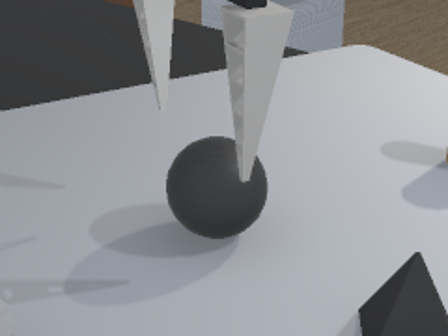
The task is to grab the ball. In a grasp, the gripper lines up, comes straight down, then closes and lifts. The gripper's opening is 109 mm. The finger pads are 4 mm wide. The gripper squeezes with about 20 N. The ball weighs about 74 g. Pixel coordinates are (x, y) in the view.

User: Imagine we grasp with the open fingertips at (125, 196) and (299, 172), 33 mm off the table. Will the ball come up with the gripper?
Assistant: Yes
